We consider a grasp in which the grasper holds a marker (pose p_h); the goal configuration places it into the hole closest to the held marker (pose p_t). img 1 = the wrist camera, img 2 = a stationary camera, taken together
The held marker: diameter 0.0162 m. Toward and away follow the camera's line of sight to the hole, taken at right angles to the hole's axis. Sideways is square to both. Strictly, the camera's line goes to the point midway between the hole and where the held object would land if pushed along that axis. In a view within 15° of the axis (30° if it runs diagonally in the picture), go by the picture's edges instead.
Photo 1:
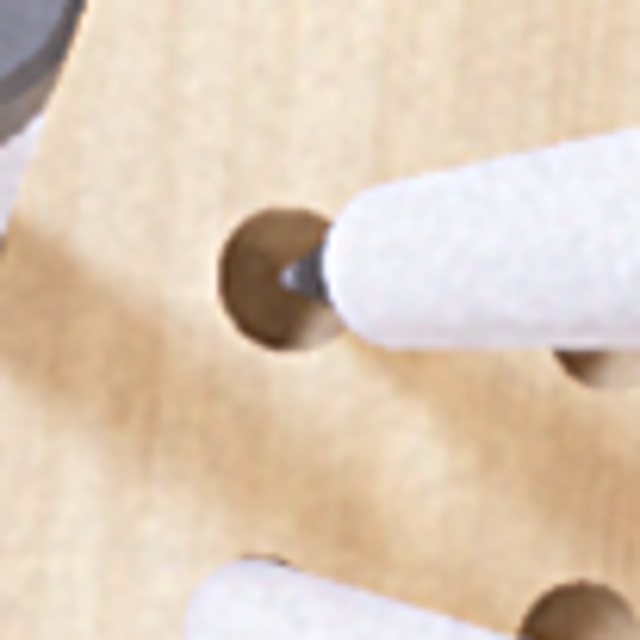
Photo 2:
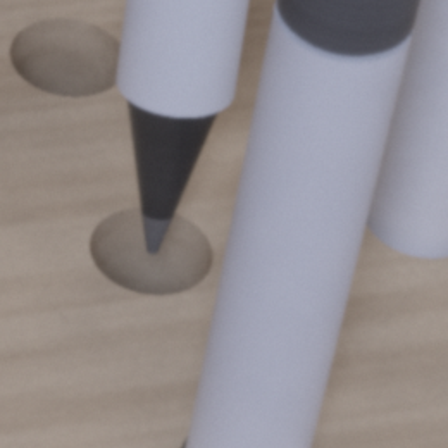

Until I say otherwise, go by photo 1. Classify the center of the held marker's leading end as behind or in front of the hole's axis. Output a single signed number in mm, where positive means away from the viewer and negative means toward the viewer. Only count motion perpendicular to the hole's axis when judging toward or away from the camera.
0
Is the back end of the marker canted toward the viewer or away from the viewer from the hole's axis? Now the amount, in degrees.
away, 7°
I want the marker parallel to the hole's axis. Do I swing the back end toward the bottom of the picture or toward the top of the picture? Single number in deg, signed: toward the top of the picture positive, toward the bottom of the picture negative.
7
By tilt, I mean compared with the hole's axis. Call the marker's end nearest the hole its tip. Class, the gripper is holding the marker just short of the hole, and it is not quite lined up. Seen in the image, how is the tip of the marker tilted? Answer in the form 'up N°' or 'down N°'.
up 7°
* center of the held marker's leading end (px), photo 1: (288, 279)
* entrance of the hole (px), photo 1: (290, 280)
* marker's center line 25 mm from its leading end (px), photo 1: (389, 268)
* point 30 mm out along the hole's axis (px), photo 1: (367, 244)
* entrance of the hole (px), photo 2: (151, 250)
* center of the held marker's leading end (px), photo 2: (152, 250)
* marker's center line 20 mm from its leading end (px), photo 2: (169, 130)
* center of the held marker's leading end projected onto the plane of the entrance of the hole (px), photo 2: (152, 252)
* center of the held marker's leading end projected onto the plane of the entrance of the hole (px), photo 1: (287, 279)
